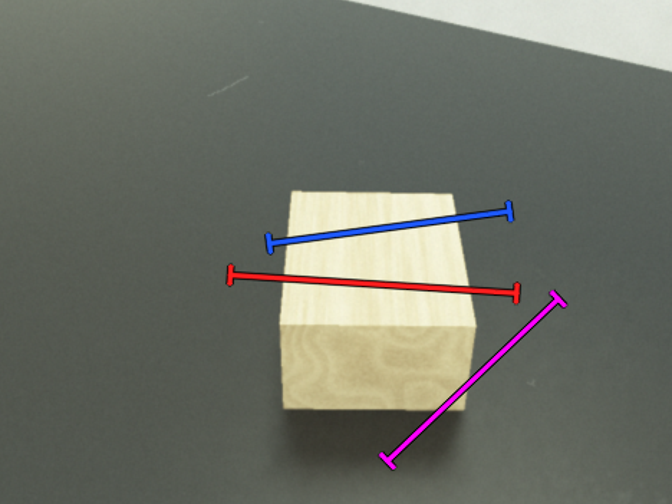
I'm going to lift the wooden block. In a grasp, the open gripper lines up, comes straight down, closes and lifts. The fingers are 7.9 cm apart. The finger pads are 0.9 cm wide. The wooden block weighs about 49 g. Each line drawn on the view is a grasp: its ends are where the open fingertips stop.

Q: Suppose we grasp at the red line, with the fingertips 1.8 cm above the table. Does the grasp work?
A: Yes.
